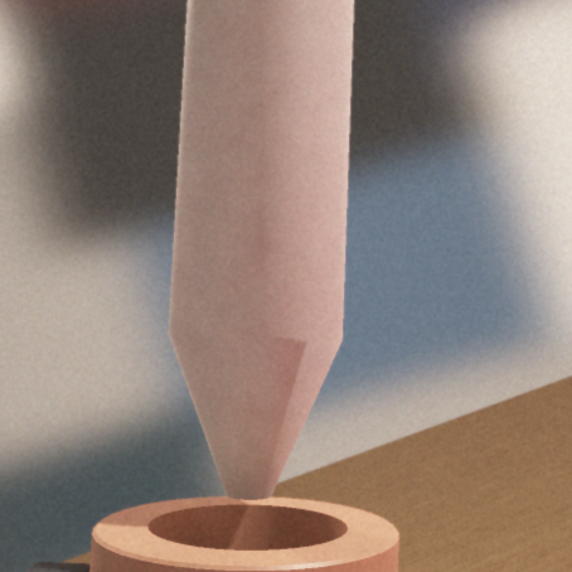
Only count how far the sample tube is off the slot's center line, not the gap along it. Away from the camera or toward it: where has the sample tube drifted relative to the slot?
Away from it
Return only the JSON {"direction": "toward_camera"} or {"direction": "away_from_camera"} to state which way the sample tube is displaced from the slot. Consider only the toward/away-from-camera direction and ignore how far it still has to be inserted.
{"direction": "away_from_camera"}
